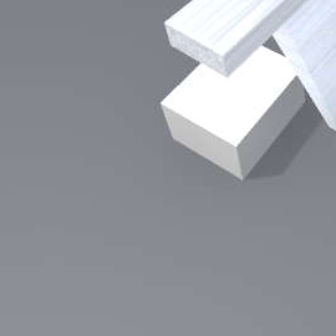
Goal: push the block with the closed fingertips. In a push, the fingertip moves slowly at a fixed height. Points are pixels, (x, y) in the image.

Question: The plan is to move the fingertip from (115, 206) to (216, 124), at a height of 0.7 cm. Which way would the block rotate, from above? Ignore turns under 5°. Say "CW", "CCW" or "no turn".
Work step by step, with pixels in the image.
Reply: In the image, it goes mostly right.
The center of mass is at (237, 102). Projected to the push's height, it's at (238, 107).
The push's line passes through the center of mass.
Pushing right, through the center of mass, slides it with almost no turn.
Answer: no turn
